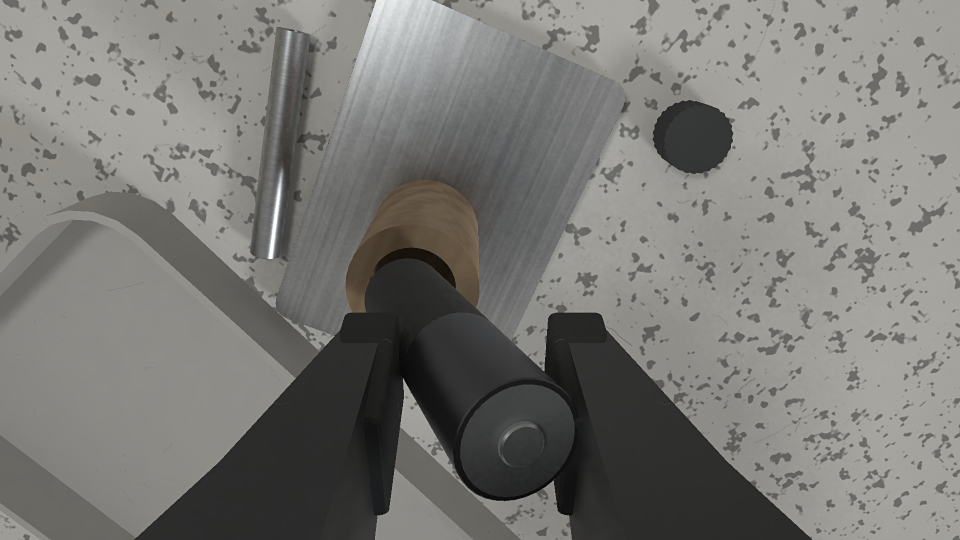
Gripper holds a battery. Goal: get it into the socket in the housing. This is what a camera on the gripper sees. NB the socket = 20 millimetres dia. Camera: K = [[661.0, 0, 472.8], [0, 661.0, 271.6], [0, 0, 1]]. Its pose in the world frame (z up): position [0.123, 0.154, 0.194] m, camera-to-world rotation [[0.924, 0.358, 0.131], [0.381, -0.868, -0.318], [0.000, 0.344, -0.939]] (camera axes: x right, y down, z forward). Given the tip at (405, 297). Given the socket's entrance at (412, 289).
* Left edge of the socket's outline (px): (369, 278)
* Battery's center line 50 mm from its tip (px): (481, 393)
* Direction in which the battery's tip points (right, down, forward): [-0.33, -0.26, 0.91]
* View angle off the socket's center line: 22°
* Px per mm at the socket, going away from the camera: 4.1
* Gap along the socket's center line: 4.5 mm
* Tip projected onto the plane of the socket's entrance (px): (406, 290)
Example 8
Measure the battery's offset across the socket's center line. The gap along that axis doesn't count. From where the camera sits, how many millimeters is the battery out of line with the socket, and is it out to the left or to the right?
1.2 mm, to the left
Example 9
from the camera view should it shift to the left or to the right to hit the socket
to the right
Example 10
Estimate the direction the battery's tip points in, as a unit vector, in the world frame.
[-0.28, -0.19, -0.94]
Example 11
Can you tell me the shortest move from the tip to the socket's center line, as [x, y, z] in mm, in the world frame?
[1.1, 0.8, 0.0]
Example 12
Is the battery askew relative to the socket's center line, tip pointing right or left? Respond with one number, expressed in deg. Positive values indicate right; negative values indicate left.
-17
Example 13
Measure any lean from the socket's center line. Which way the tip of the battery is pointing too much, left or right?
It points too much to the left.
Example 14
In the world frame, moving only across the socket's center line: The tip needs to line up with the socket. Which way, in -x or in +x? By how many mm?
+x, 1.1 mm
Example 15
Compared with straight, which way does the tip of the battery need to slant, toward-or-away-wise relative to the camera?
Toward the camera
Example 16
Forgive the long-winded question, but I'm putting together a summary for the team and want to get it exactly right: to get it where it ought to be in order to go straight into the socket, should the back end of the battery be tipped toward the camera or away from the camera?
Away
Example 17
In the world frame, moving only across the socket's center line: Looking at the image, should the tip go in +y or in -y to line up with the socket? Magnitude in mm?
+y, 0.8 mm
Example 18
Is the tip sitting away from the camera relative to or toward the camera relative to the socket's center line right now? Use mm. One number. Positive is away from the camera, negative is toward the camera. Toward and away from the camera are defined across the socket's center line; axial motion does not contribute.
+0.6
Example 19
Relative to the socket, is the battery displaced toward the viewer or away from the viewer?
Away from the viewer
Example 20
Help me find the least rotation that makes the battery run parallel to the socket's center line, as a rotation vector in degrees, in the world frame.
[11, -16, 0]
